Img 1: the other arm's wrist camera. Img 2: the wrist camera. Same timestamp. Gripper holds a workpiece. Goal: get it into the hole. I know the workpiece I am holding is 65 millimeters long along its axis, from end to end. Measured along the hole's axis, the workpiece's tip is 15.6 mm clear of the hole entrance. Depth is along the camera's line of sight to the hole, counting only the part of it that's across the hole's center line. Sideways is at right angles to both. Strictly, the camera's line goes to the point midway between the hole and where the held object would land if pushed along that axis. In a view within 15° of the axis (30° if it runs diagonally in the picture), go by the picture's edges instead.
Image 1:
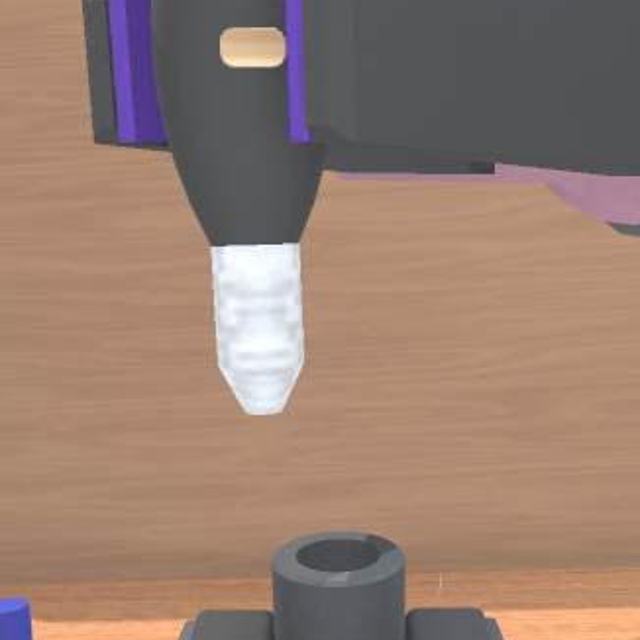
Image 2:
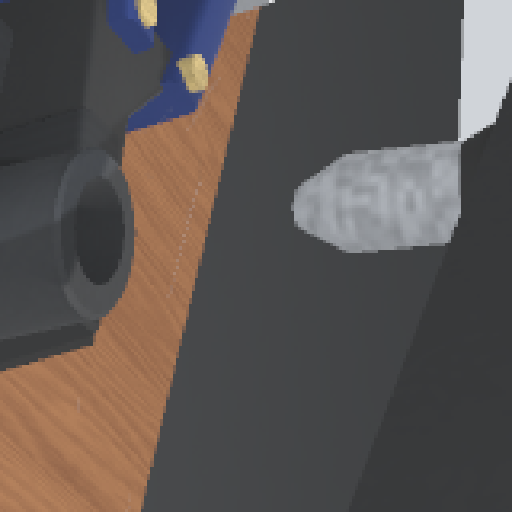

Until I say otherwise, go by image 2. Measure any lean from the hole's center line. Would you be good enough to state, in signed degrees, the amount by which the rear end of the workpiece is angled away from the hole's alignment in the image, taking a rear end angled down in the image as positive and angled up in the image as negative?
+6°
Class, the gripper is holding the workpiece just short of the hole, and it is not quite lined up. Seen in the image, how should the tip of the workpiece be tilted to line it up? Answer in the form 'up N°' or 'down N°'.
down 6°
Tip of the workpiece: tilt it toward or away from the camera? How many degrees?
Toward, 2°
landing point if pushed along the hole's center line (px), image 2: (137, 242)
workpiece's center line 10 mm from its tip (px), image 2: (406, 196)
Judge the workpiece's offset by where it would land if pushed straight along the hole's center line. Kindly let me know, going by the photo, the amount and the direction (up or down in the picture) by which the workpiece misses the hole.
Down, 1.8 mm
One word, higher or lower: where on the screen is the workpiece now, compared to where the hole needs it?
lower
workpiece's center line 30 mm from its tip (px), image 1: (246, 84)
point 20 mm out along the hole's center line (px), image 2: (321, 180)
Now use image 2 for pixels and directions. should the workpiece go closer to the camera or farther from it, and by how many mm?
closer to the camera, 6.7 mm
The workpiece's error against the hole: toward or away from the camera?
Away
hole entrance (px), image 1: (338, 554)
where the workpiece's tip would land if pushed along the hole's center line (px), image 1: (270, 562)
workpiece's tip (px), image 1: (263, 411)
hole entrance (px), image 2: (100, 229)
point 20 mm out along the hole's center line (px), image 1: (333, 361)
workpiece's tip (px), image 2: (300, 207)
